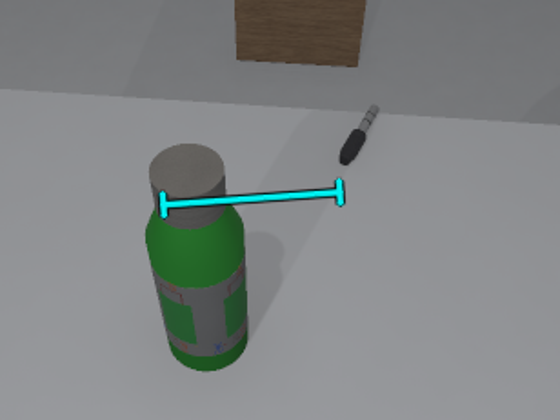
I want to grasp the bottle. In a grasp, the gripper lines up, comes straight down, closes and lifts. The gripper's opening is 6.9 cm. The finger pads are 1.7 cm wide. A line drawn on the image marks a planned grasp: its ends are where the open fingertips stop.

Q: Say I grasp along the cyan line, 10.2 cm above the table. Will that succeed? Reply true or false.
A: false
